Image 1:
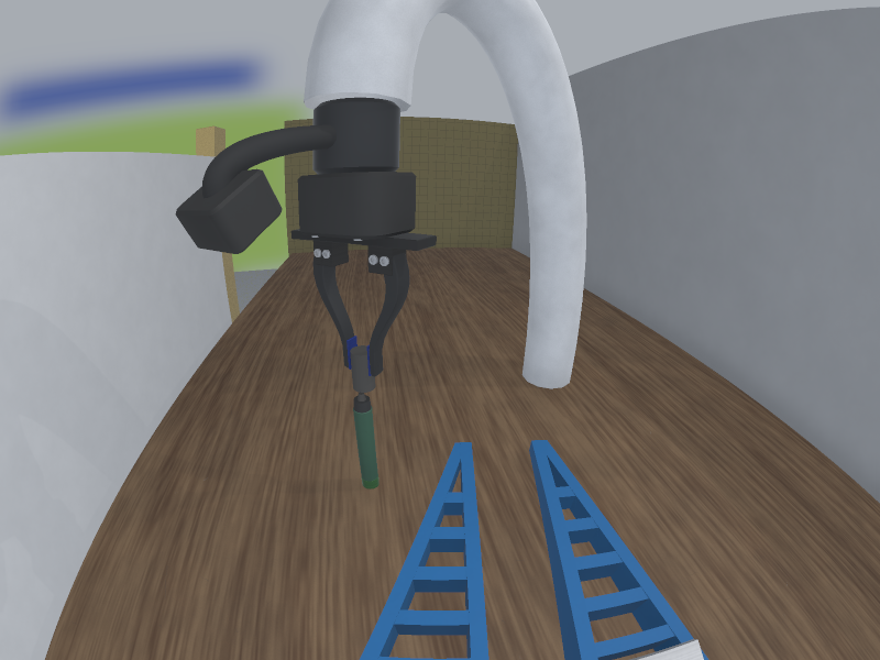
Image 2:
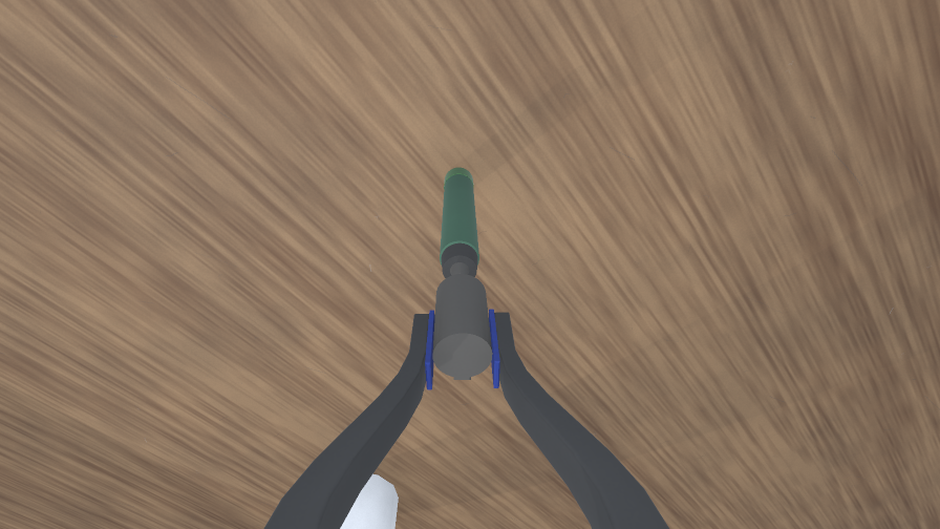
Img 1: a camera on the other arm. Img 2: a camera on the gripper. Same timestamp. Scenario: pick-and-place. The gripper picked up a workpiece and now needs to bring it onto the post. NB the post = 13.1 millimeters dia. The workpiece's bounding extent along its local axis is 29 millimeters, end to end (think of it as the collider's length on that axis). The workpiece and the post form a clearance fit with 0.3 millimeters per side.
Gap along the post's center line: 2.8 mm
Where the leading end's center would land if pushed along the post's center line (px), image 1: (364, 390)
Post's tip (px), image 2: (459, 278)
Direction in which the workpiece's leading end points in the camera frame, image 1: [-0.03, 0.93, 0.37]
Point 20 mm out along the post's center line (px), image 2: (460, 315)
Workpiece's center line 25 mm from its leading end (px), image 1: (362, 356)
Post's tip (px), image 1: (361, 393)
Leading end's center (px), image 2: (461, 294)
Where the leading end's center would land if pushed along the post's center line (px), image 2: (461, 289)
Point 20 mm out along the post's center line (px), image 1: (359, 368)
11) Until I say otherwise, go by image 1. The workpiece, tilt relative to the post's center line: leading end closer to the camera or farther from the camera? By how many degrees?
Closer, 1 deg
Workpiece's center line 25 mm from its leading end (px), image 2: (462, 345)
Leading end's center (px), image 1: (364, 387)
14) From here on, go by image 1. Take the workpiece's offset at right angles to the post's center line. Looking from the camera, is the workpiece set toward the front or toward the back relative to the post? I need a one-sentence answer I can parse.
It is set toward the back.
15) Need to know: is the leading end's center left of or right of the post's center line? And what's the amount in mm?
Right, 2.6 mm
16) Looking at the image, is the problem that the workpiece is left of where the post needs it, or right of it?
It's right of it.
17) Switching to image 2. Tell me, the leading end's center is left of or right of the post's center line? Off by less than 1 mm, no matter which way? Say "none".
none
